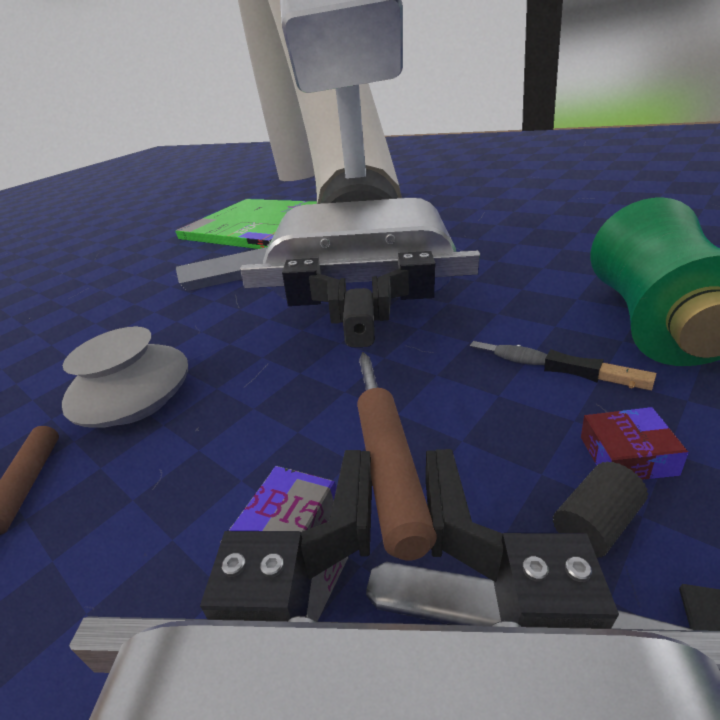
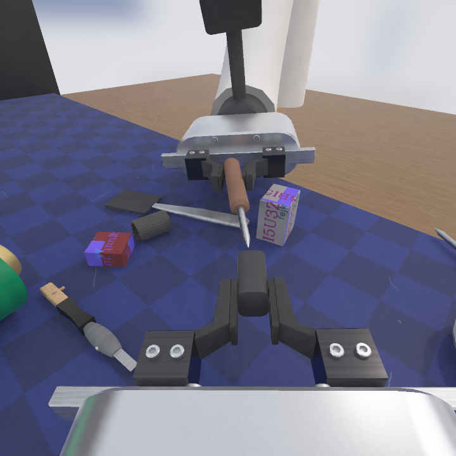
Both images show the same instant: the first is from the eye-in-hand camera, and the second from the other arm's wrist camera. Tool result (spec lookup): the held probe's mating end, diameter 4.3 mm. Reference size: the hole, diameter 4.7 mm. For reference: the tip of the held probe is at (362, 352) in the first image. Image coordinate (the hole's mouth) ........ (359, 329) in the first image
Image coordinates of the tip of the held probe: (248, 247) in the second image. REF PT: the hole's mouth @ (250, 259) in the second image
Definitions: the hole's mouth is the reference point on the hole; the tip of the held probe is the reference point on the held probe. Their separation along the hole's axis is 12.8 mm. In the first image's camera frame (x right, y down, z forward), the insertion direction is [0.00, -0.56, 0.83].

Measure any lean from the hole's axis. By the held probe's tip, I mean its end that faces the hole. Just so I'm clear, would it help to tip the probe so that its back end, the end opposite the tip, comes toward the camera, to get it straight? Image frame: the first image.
No

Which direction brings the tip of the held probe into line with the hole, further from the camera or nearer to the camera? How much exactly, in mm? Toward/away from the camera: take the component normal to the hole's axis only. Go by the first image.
3 mm nearer

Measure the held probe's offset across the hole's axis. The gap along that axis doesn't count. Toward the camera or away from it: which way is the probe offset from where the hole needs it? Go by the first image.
Away

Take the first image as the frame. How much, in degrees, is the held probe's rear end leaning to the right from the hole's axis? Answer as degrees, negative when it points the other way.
6.7
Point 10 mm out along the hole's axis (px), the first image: (359, 341)
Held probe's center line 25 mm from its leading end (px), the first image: (371, 386)
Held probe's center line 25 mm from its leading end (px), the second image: (242, 218)
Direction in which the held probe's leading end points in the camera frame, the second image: [0.09, 0.65, -0.76]
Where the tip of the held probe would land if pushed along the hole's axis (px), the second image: (248, 264)
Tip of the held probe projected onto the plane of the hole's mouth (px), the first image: (362, 335)

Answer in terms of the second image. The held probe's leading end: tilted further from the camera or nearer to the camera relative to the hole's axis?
Further

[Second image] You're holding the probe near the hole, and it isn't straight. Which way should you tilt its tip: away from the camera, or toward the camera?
toward
